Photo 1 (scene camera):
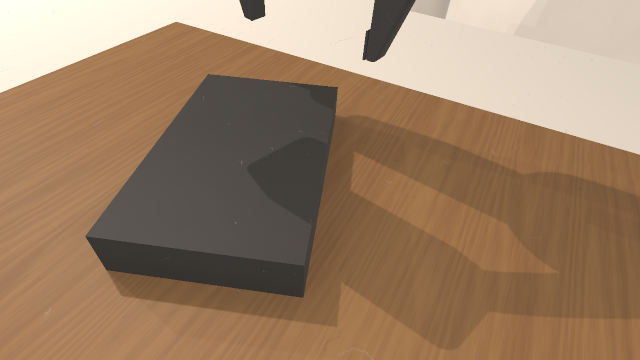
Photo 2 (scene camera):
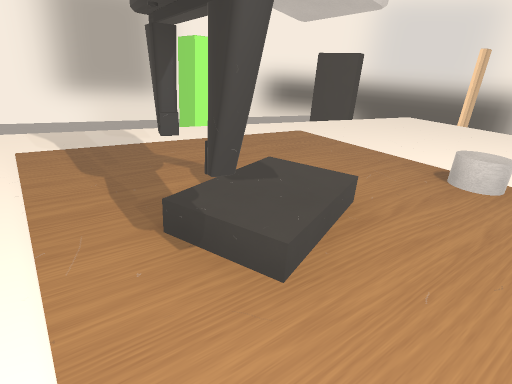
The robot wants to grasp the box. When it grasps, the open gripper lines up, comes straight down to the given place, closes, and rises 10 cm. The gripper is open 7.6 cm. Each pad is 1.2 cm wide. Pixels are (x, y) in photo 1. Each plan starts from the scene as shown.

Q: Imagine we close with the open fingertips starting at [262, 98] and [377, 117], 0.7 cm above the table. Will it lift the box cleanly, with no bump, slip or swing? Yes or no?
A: No

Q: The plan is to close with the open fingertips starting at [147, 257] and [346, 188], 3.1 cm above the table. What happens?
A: The fingers miss it, and close on air.

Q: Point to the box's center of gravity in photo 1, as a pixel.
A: [245, 160]
